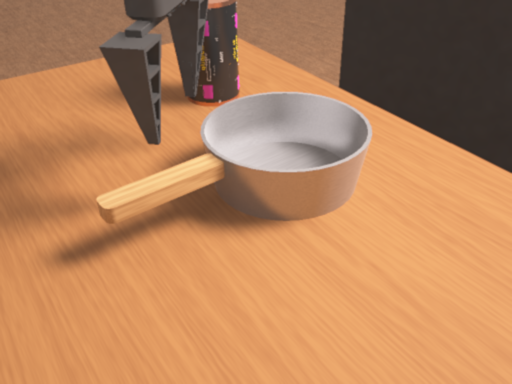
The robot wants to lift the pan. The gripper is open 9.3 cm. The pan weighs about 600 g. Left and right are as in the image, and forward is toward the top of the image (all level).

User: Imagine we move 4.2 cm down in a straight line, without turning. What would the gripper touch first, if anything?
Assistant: Nothing
